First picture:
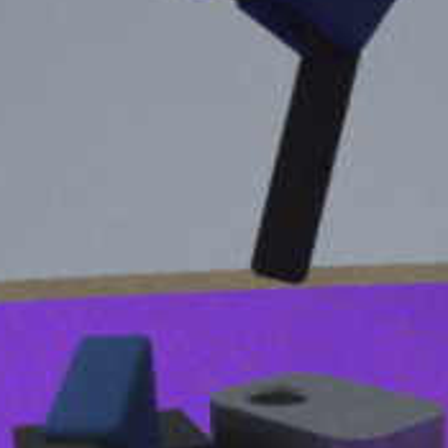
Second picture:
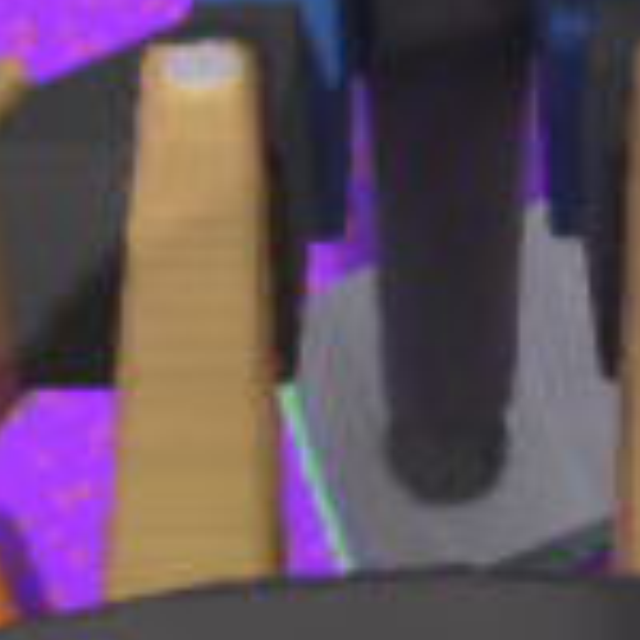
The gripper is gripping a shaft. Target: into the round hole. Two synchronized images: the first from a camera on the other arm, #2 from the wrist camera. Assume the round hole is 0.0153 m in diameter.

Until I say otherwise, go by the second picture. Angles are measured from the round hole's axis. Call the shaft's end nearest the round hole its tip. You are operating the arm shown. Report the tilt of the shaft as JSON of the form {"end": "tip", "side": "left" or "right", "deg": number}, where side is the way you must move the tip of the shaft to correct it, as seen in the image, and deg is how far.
{"end": "tip", "side": "left", "deg": 3.9}

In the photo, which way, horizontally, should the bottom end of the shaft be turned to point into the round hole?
Left

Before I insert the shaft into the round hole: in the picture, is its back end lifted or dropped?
Lifted

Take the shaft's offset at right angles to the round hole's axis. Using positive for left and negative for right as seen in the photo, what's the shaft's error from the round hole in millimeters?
+2.0 mm

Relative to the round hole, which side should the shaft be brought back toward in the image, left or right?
Right
